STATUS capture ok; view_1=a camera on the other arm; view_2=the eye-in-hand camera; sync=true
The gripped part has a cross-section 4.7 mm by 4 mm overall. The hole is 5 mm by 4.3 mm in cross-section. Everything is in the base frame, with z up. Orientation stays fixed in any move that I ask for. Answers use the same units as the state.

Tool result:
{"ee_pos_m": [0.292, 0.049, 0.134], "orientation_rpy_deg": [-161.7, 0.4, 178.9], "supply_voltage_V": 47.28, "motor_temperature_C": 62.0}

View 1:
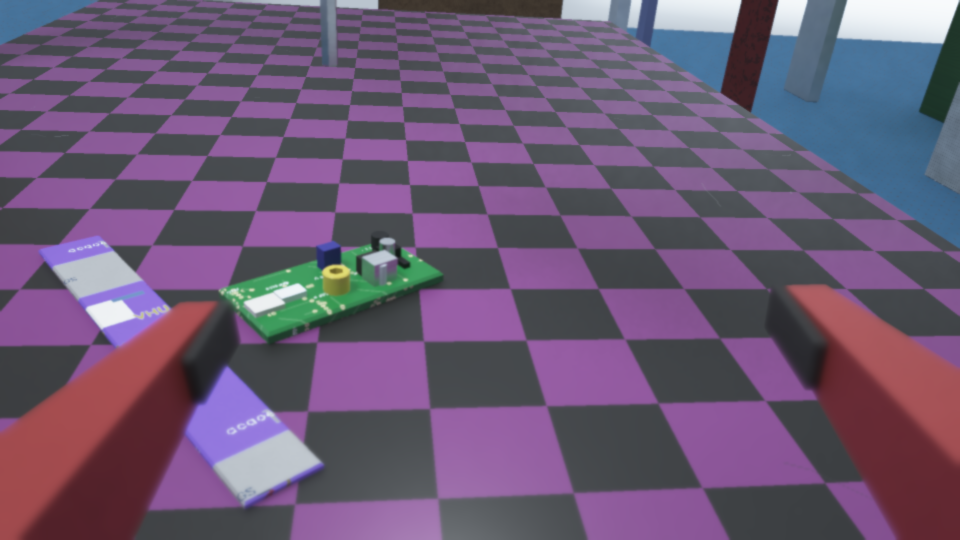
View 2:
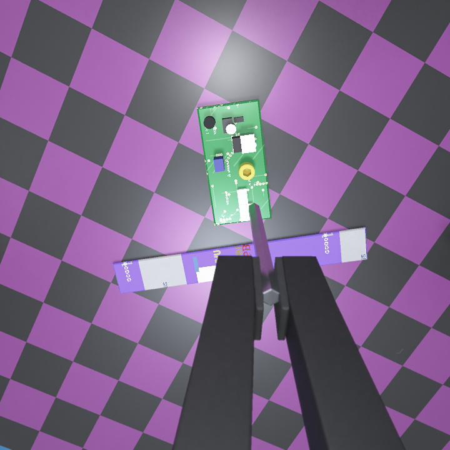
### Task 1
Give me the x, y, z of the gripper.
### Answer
[0.292, 0.049, 0.134]

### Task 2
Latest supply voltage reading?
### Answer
47.28 V
